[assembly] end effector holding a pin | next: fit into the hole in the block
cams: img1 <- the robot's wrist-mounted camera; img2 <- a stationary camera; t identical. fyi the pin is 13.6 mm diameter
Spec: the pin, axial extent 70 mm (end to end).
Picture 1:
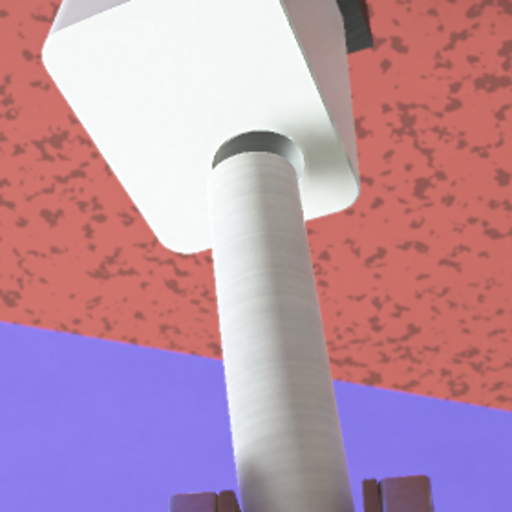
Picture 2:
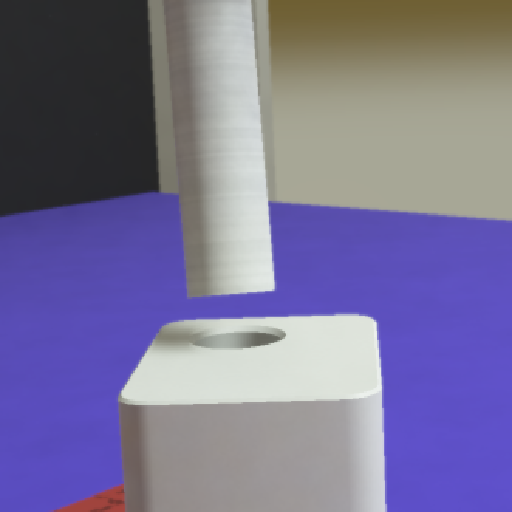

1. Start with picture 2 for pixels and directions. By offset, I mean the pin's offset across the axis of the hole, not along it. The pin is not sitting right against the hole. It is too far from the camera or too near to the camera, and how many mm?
Too near to the camera, by 4 mm.
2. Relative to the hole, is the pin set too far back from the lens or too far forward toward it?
Too far forward toward the lens, 4 mm.
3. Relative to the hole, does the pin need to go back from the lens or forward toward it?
Back from the lens, 4 mm.
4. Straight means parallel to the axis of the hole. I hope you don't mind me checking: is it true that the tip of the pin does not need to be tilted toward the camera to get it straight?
Yes
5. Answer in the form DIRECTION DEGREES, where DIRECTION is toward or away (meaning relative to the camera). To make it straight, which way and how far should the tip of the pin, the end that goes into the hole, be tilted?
away 11
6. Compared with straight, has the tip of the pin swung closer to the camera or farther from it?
closer
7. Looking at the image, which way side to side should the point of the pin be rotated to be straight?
Left
